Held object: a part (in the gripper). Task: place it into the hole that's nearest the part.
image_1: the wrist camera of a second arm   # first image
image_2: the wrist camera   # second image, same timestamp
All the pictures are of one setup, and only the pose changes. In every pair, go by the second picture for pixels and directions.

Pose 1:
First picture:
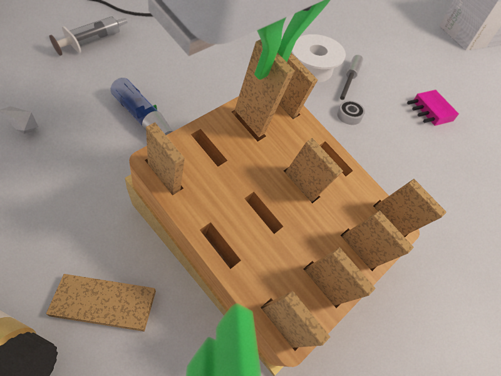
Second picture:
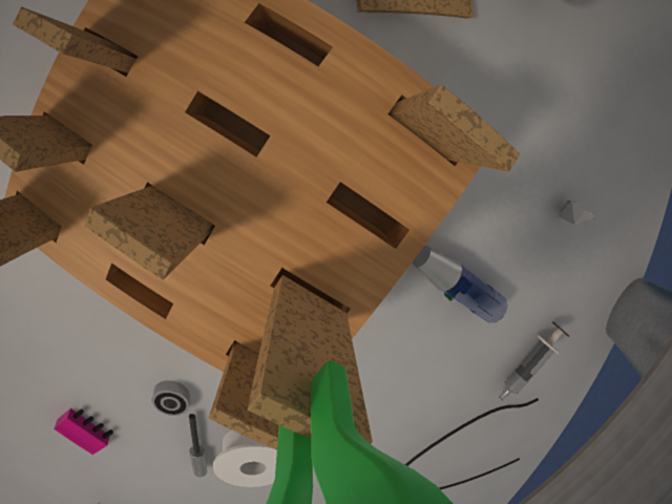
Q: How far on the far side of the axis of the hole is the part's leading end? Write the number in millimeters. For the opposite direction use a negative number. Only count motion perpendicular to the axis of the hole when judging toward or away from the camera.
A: 0.0
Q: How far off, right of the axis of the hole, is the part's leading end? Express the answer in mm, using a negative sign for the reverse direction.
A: 0.0
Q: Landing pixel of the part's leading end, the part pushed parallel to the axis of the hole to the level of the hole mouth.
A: x=310, y=297
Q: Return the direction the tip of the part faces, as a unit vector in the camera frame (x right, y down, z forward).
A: [-0.06, -0.30, 0.95]

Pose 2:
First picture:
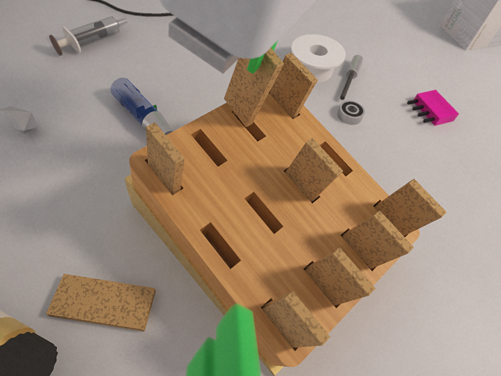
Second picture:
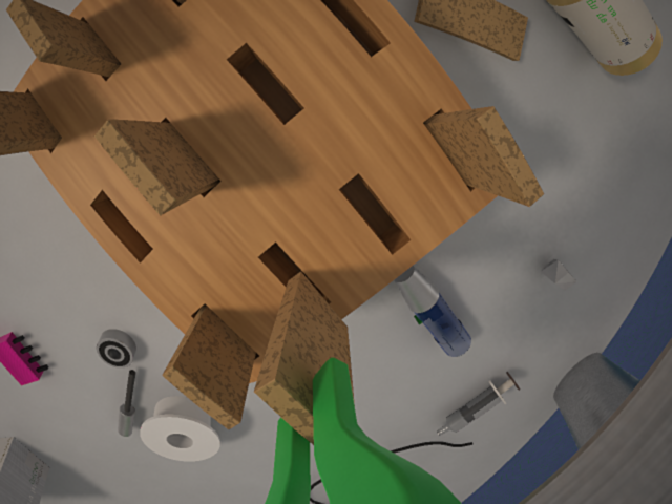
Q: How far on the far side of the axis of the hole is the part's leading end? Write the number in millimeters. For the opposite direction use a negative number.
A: +7.5
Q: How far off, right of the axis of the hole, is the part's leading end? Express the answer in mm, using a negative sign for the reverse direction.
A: +7.3
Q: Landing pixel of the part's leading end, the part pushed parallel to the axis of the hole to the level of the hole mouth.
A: x=318, y=303
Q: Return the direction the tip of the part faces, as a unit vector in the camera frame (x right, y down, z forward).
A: [-0.01, -0.27, 0.96]
